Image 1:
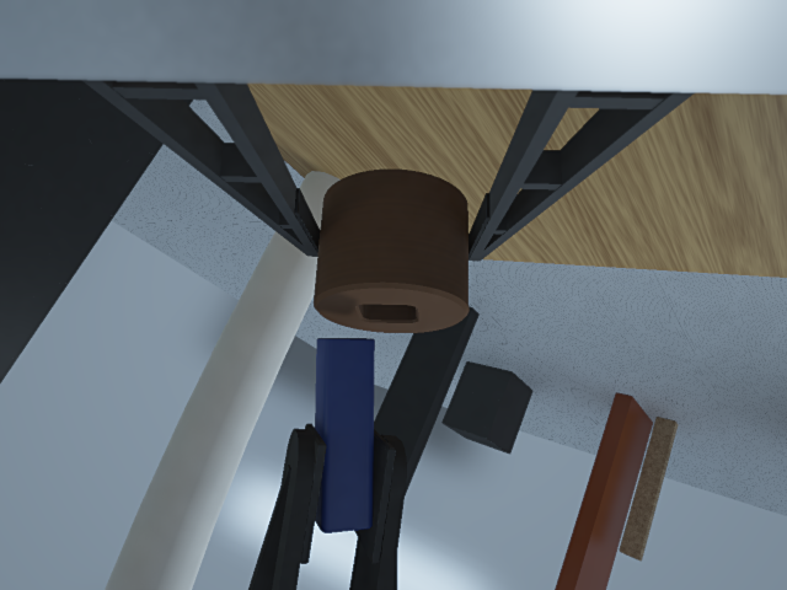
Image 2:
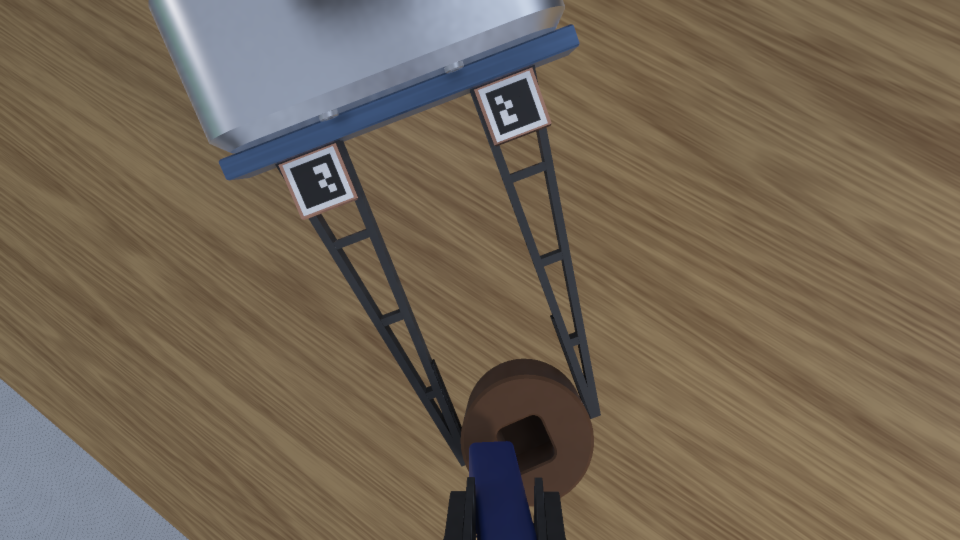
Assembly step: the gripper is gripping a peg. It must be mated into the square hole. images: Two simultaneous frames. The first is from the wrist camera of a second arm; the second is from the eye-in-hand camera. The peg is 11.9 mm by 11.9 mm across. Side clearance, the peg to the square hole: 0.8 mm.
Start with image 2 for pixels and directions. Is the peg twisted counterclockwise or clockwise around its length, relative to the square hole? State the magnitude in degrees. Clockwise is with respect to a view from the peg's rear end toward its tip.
Clockwise, 24.0°
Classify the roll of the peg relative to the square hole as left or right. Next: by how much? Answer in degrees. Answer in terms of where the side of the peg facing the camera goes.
Right, 24.0°
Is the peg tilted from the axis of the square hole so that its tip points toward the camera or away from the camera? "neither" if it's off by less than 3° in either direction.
Toward
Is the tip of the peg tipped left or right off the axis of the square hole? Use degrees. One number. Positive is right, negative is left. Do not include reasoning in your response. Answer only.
-6.4
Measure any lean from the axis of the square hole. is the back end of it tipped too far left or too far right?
right
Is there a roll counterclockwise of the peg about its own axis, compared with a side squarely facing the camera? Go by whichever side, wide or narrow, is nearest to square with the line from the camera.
No
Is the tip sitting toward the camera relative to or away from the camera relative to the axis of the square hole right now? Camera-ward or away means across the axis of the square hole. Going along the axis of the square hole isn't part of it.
Away
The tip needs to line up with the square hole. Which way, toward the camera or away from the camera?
Toward
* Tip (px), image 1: (345, 338)
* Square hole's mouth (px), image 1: (388, 314)
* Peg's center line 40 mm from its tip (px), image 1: (342, 511)
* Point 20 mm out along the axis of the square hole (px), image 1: (384, 397)
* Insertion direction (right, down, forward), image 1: [0.04, -0.94, 0.33]
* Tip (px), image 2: (491, 461)
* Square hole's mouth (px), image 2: (525, 444)
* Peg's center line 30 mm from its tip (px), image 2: (504, 529)
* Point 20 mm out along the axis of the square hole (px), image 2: (528, 467)
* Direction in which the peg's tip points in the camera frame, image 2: [-0.09, -0.26, 0.96]
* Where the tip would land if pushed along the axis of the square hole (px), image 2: (491, 453)
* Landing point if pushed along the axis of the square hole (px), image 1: (347, 311)
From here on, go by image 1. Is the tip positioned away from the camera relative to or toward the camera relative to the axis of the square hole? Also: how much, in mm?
Toward, 0.1 mm
